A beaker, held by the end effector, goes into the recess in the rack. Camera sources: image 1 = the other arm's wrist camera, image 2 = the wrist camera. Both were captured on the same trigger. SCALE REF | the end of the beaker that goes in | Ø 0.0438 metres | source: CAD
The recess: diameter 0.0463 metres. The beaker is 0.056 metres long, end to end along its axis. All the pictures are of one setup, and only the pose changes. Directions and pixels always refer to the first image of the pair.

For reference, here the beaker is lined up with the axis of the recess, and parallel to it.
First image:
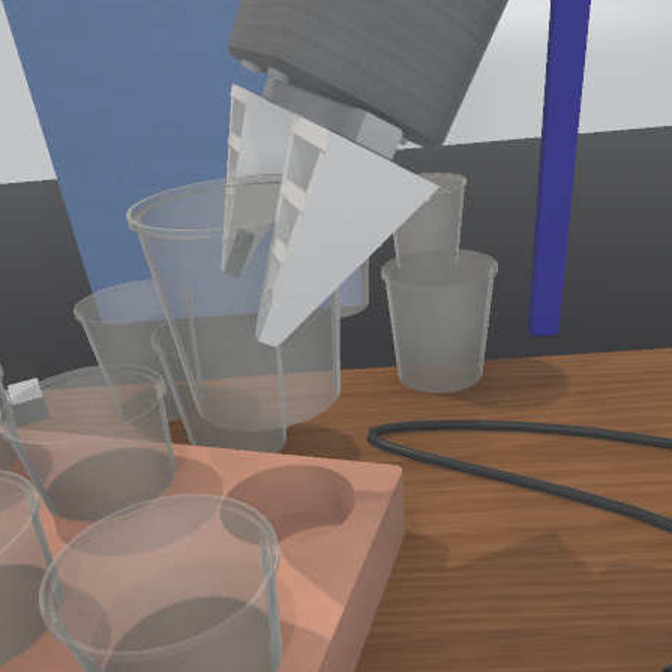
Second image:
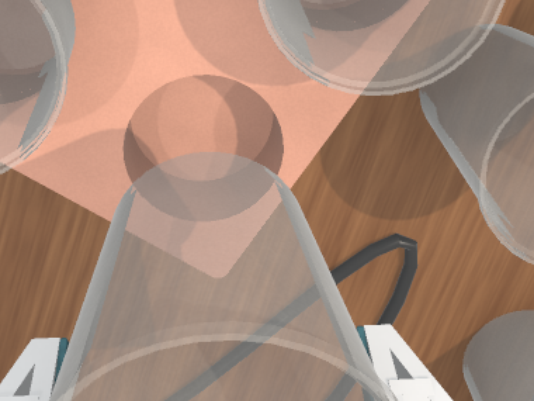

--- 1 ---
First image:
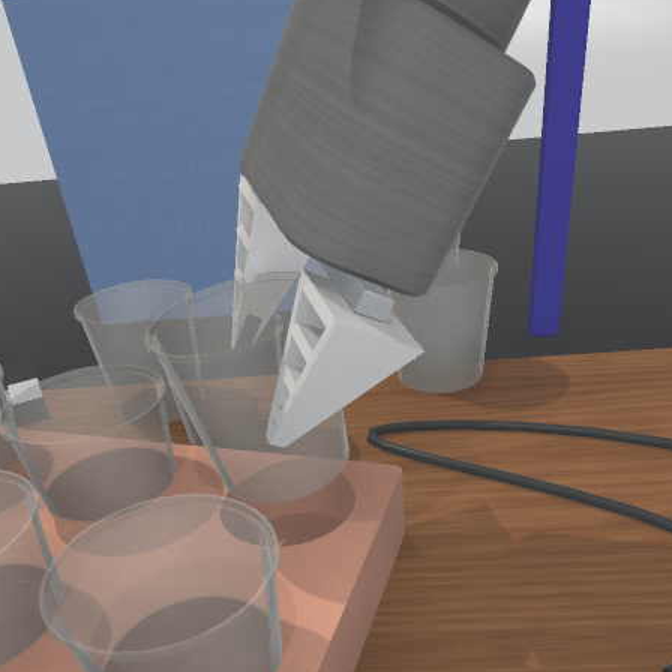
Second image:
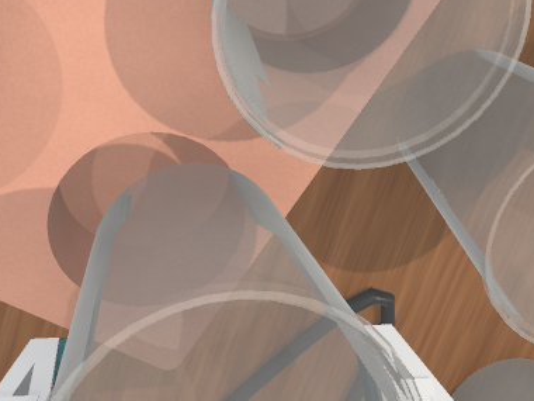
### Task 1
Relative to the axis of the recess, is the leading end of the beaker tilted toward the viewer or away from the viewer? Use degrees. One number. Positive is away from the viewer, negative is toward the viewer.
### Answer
1

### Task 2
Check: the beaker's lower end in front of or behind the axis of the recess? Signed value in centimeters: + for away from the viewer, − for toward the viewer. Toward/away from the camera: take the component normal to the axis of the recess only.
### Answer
0.93

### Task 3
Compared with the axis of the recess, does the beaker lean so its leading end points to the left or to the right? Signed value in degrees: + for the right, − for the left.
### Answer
8
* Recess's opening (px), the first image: [287, 502]
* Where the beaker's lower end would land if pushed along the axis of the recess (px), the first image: [290, 486]

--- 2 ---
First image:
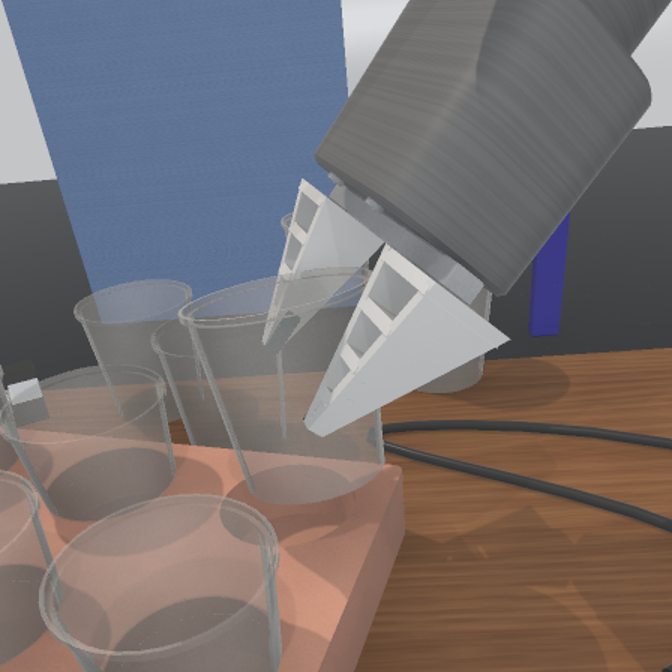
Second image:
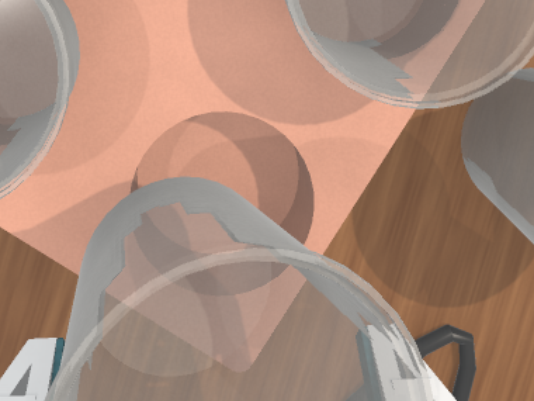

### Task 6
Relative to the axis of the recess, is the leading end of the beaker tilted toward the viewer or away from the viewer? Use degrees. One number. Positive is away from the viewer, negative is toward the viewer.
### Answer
-10

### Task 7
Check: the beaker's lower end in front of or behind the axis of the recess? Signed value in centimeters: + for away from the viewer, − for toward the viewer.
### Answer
-0.88

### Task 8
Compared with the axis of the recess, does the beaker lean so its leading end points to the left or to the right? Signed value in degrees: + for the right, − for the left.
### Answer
4
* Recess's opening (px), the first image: [287, 502]
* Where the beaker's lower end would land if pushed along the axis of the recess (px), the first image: [322, 512]

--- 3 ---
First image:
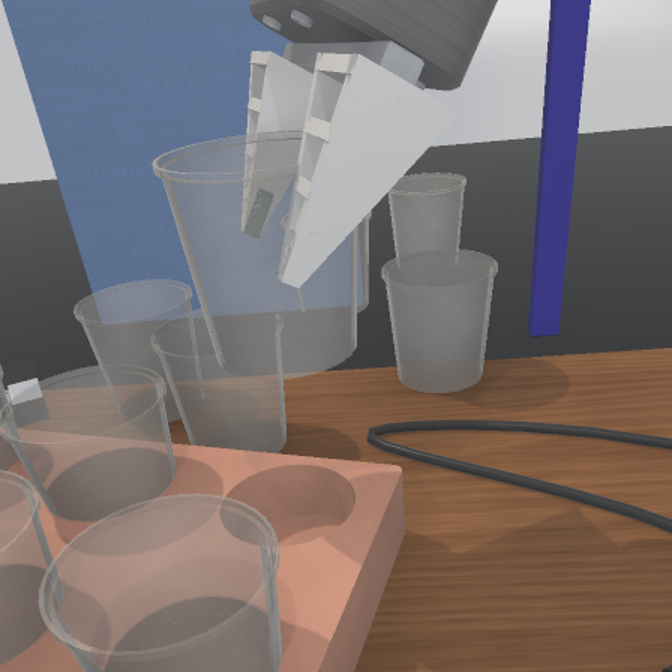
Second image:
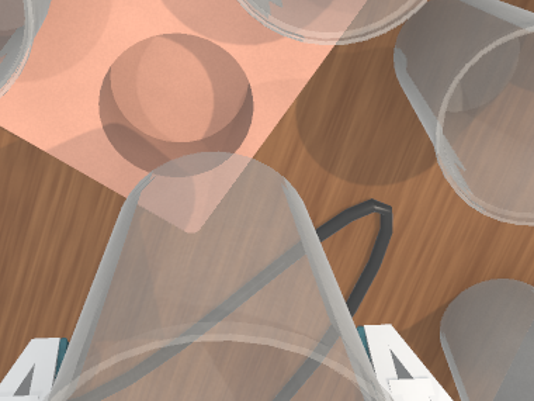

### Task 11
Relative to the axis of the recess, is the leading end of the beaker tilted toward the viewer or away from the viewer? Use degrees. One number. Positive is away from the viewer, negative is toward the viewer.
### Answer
0

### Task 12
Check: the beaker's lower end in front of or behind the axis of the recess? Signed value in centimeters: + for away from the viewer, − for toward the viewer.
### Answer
1.19

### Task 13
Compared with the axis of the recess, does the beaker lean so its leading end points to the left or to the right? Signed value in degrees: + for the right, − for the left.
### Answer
0
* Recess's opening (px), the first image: [287, 502]
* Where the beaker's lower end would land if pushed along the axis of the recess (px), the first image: [307, 479]

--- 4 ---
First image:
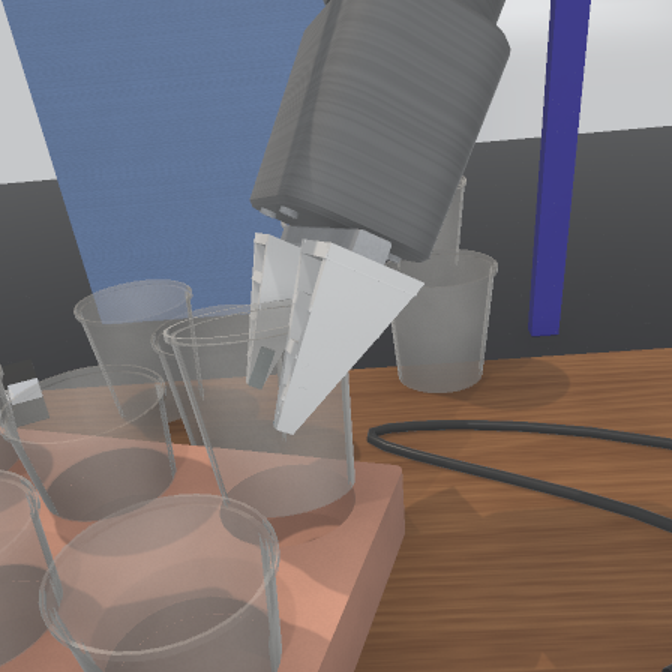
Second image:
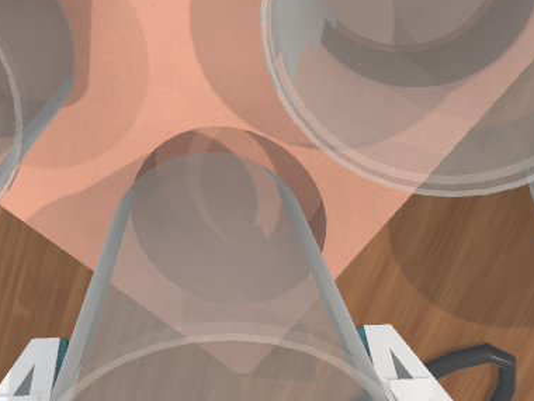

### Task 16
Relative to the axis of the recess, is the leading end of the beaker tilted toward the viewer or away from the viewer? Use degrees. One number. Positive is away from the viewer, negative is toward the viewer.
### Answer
-12

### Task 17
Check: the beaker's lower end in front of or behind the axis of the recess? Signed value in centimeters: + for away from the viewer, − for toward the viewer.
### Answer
-0.25

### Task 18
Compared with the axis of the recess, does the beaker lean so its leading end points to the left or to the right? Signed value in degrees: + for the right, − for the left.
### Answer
1
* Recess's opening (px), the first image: [287, 502]
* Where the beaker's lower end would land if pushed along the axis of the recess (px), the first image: [292, 506]
